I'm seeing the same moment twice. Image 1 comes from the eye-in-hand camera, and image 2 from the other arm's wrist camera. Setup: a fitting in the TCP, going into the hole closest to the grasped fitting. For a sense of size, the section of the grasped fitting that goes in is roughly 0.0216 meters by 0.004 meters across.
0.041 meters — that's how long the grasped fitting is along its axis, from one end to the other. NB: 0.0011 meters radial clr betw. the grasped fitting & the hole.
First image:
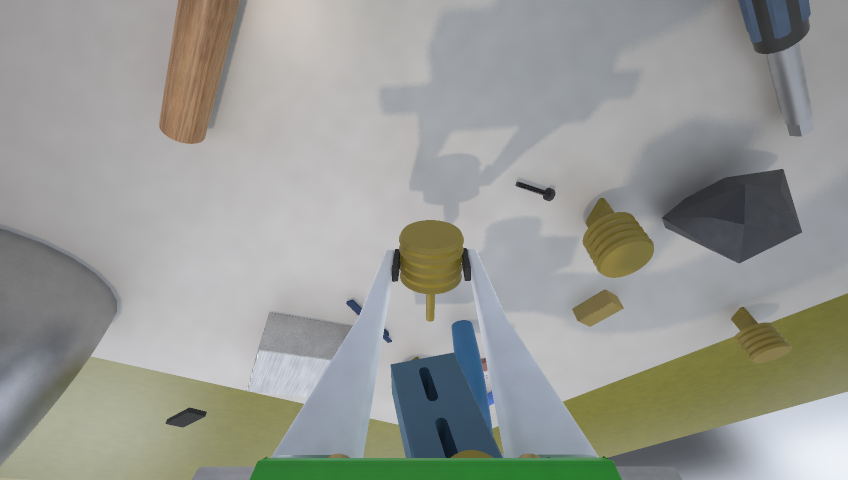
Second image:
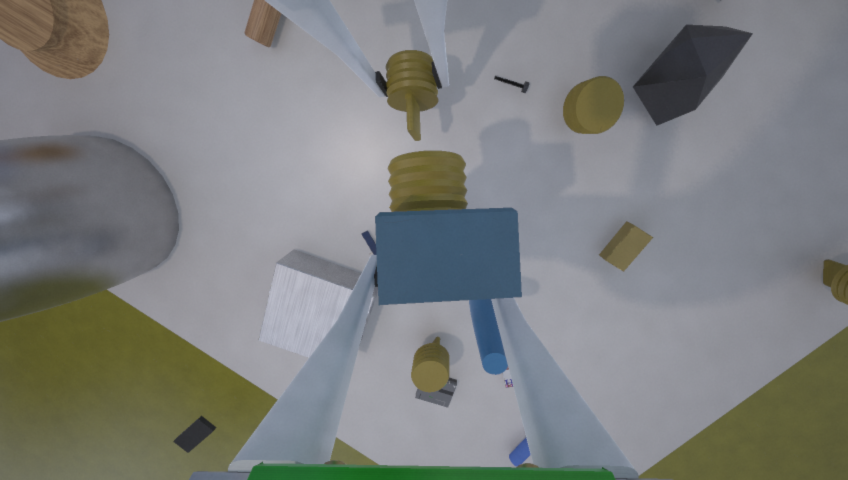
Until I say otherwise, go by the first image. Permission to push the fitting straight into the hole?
No. Roll the fitting 15 deg anticlockwise, as seen from its tail end. Then push it straight in.
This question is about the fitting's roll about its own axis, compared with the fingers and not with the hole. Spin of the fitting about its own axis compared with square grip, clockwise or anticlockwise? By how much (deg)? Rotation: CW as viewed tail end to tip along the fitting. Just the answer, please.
0 deg
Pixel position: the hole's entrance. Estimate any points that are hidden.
(428, 383)
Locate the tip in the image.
(430, 308)
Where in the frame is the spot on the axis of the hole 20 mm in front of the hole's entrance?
(428, 356)
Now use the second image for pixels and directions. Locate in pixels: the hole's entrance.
(418, 229)
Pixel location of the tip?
(414, 135)
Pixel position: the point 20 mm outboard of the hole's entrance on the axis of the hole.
(416, 193)
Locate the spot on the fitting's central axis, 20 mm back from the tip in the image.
(412, 100)
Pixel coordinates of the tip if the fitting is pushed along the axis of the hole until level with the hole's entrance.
(418, 229)
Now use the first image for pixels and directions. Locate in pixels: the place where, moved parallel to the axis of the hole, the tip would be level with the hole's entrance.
(428, 384)
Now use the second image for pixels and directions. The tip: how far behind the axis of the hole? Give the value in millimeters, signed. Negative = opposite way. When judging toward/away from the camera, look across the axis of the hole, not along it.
-1
